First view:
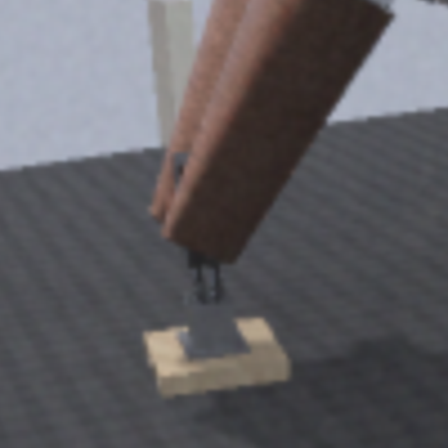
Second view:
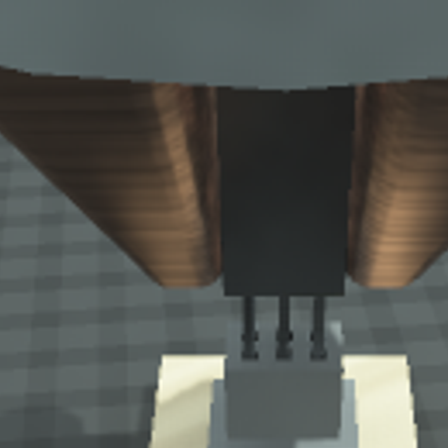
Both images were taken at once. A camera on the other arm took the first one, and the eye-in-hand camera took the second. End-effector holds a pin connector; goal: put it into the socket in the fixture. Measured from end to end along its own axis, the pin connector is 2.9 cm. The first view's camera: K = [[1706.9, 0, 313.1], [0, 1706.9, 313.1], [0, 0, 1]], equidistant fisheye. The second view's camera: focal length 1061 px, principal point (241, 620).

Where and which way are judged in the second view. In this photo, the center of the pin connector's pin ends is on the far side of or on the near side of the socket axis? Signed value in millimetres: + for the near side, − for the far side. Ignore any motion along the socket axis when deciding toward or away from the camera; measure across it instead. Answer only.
0.0
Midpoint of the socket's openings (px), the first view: (208, 297)
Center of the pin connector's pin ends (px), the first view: (208, 296)
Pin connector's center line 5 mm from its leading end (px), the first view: (206, 273)
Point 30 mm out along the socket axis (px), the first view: (194, 151)
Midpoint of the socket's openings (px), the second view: (284, 345)
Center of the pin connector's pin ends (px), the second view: (283, 344)
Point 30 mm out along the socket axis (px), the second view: (287, 34)
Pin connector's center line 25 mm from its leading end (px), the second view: (285, 95)
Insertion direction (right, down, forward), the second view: [0.02, 0.65, 0.76]
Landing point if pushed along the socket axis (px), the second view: (283, 345)
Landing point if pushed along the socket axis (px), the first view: (208, 297)
